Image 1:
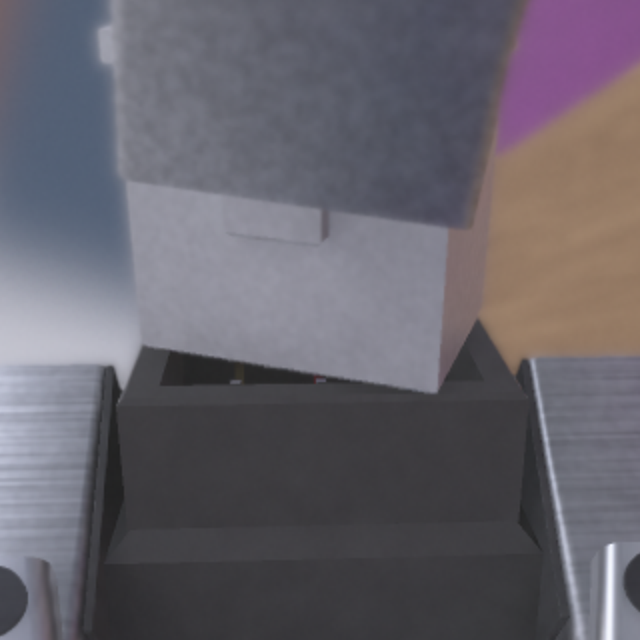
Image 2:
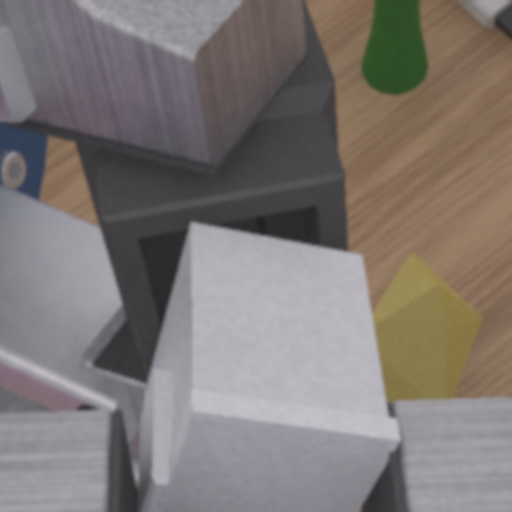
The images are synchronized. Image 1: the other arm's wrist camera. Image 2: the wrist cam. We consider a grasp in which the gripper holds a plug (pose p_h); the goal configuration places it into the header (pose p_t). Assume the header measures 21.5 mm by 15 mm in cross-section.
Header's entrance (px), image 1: (319,346)
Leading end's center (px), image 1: (319,329)
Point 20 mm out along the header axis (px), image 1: (317,52)
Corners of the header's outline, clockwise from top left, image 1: (180,318), (450,314), (484,380), (159,386)
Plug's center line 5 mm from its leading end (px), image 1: (319,263)
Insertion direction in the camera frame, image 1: [0.00, 0.91, 0.41]
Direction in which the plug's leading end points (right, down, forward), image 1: [-0.01, 0.86, 0.51]
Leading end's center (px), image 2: (245,327)
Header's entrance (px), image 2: (243,316)
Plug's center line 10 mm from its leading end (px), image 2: (250,412)
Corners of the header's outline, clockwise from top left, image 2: (137,238), (317,205), (330,381), (181,409)
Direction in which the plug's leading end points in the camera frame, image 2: [-0.07, -0.80, 0.60]
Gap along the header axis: 1.3 mm
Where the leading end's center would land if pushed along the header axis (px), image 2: (243,316)
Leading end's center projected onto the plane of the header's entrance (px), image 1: (319,346)

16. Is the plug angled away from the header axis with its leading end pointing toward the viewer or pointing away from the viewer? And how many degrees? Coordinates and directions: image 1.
7° away

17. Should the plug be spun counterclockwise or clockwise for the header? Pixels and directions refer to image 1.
Counterclockwise

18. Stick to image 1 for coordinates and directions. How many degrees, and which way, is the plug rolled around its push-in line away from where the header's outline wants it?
21° clockwise.

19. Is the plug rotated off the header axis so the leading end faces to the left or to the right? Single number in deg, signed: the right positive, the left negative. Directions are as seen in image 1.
0

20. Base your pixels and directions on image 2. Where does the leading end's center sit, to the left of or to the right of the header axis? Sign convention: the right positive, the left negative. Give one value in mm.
0.0
